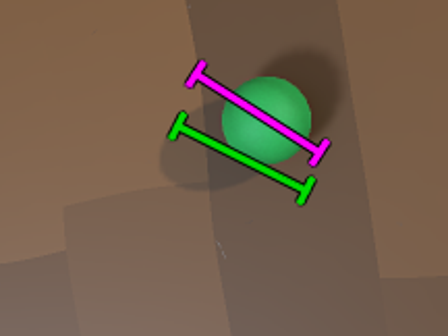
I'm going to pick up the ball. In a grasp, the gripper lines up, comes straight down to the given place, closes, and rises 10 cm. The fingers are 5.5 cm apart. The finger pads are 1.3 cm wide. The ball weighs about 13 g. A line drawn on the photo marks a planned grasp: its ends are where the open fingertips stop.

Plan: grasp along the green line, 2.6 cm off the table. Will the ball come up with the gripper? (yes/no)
no
